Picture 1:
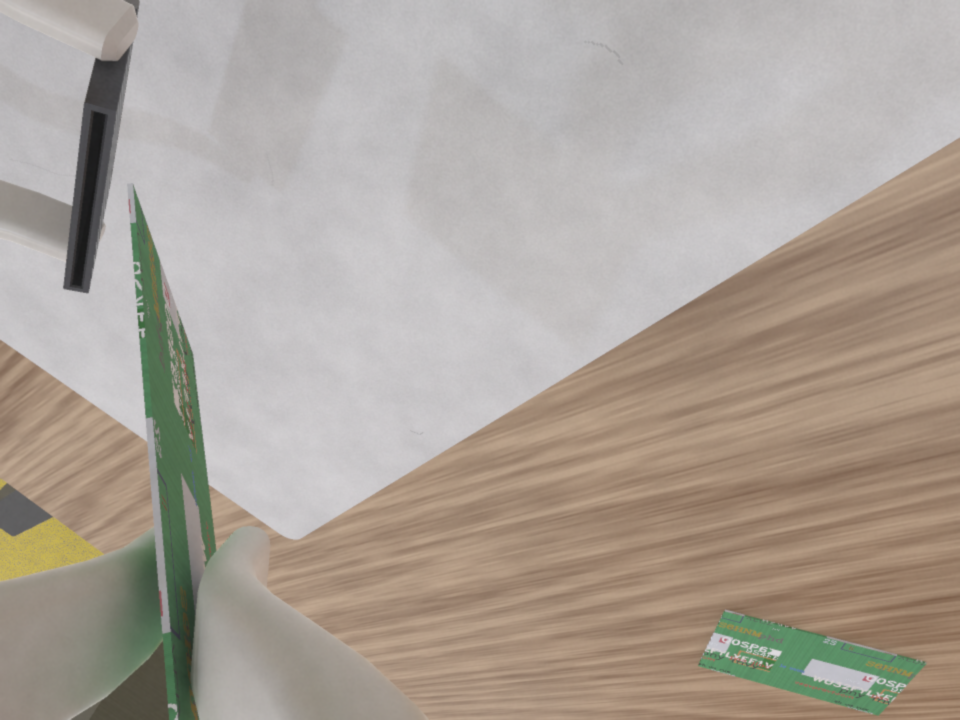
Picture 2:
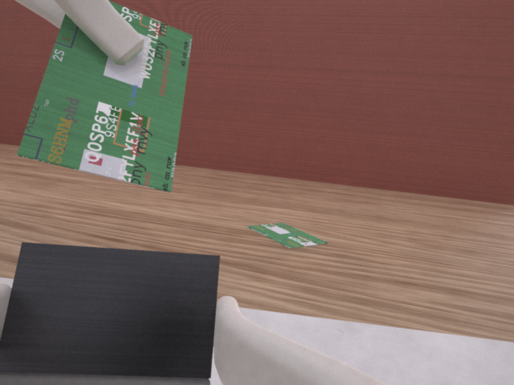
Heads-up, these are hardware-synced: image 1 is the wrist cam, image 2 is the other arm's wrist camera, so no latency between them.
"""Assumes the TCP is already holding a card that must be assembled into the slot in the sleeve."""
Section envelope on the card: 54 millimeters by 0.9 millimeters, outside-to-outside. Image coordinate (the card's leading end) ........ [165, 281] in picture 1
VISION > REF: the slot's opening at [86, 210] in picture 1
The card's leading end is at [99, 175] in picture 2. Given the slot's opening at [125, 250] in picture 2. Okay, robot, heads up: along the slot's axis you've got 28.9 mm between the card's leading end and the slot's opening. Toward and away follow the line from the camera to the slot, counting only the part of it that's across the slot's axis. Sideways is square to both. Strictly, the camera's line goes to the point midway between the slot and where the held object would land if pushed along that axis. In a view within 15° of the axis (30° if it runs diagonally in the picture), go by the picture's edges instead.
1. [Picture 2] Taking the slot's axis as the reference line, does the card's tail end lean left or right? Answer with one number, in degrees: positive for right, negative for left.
2
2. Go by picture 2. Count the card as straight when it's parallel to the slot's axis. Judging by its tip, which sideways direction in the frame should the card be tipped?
Right
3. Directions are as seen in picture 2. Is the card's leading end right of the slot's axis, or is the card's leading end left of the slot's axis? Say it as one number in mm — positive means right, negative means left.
-11.8
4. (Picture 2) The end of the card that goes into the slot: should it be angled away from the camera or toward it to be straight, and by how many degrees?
Away from the camera, 9°
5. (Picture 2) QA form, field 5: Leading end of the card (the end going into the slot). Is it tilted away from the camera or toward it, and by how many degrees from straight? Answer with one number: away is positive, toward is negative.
-9°
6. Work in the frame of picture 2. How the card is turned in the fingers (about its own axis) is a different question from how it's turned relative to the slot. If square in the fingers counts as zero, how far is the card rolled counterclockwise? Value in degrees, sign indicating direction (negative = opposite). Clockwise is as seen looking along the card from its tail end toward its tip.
1
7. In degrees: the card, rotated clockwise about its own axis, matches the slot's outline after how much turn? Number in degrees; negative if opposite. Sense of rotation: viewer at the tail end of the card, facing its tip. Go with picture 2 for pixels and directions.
20
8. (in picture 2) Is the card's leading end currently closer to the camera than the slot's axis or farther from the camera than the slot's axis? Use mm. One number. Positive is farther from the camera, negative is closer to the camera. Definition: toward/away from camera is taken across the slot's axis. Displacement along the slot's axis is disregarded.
19.7
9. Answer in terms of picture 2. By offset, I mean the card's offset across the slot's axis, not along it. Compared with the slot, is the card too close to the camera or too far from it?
Too far
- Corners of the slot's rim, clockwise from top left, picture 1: [93, 113], [105, 116], [81, 287], [71, 285]
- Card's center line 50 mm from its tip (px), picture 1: [189, 521]
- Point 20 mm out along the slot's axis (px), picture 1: [71, 279]
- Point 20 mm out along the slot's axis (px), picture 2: [134, 189]
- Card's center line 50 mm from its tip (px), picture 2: [123, 71]
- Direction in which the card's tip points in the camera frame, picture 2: [-0.03, 0.89, -0.45]
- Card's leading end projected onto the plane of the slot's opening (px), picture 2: [86, 254]
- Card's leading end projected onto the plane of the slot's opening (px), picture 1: [178, 179]
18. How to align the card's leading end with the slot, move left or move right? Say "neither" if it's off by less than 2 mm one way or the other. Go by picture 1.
Left
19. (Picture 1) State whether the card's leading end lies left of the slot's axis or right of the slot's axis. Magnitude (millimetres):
Right, 16.7 mm
